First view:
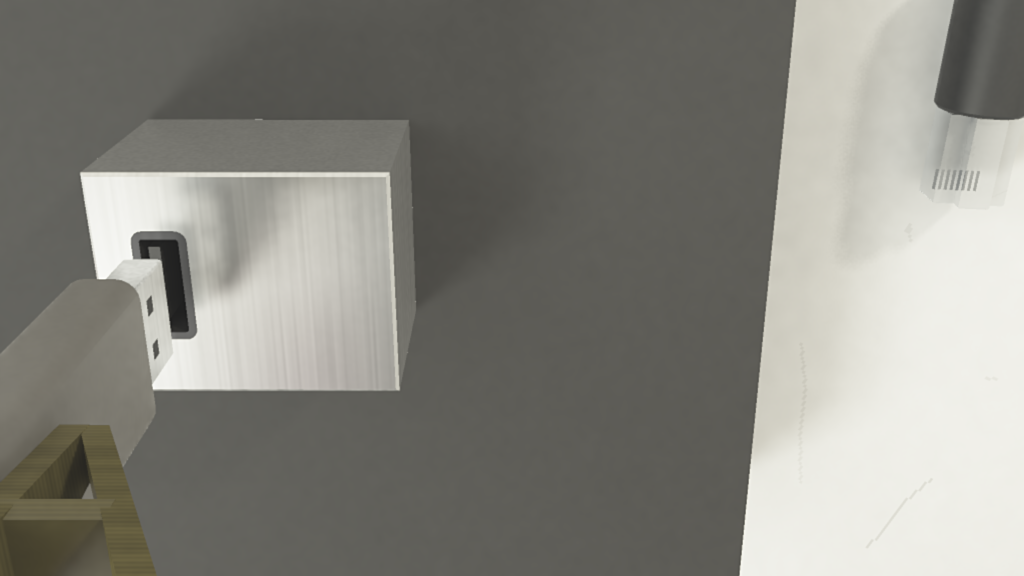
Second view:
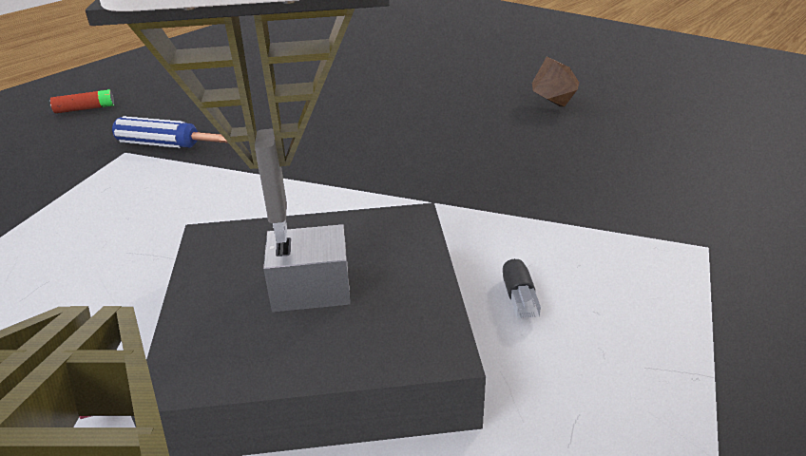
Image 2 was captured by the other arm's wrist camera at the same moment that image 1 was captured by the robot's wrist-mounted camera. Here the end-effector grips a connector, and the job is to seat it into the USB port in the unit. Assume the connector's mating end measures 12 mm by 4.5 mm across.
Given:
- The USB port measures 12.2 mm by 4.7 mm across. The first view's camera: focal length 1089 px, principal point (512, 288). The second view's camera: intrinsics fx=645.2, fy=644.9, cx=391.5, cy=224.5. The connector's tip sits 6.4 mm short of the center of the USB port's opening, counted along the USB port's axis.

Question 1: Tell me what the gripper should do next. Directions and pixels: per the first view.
It's lined up and straight, so push it straight in.
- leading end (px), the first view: (148, 307)
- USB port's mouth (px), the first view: (164, 286)
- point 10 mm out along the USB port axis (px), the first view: (138, 320)
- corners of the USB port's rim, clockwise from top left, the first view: (138, 239), (177, 239), (189, 332), (151, 332)
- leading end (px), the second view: (281, 235)
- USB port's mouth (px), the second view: (283, 246)
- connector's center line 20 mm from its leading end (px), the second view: (275, 197)
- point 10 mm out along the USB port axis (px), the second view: (280, 228)
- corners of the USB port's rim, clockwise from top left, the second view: (278, 239), (289, 238), (288, 254), (277, 255)
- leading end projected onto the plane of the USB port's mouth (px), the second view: (283, 246)
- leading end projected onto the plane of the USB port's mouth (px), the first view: (165, 286)

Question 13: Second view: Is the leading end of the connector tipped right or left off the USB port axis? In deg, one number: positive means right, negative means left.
0

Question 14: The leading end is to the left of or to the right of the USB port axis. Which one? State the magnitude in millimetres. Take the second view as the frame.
0.1 mm right
